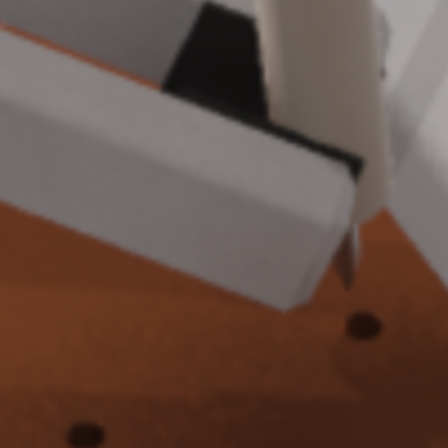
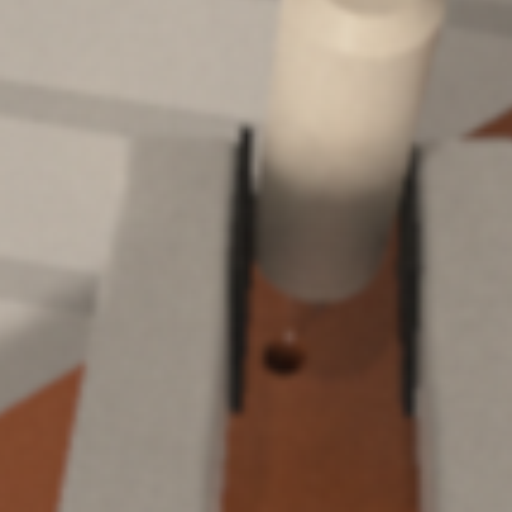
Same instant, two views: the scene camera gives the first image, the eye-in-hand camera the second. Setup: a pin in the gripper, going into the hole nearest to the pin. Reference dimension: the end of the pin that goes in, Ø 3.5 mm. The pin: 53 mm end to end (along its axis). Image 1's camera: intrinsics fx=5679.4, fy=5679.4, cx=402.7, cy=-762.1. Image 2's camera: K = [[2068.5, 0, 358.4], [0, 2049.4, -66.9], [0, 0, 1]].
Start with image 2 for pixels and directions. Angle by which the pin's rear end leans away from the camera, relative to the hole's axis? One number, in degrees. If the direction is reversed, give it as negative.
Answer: -1
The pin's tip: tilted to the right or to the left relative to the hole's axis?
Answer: left
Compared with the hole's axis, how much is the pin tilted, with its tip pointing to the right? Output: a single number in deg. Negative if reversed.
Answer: -5
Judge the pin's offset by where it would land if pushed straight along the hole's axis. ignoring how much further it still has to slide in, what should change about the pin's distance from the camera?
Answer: make it farther
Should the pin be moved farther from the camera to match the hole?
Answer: Yes
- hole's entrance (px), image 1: (363, 324)
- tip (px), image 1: (348, 288)
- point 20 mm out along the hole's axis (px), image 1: (355, 183)
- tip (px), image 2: (299, 331)
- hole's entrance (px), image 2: (284, 355)
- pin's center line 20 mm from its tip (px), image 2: (322, 216)
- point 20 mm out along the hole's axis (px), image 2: (282, 241)
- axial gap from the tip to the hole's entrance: 6 mm
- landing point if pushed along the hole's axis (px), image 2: (300, 366)
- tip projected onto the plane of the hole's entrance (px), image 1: (350, 333)
